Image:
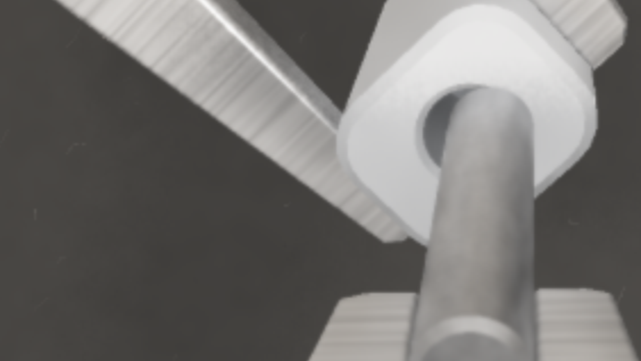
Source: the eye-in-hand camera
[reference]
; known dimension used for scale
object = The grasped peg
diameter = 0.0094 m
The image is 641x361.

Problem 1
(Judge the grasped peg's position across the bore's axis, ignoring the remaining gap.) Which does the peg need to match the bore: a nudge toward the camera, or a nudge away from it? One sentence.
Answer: It needs a nudge away from the camera.
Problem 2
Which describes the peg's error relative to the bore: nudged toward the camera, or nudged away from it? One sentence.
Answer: It's nudged toward the camera.
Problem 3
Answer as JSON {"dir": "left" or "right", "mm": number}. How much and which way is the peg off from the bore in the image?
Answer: {"dir": "right", "mm": 2.2}
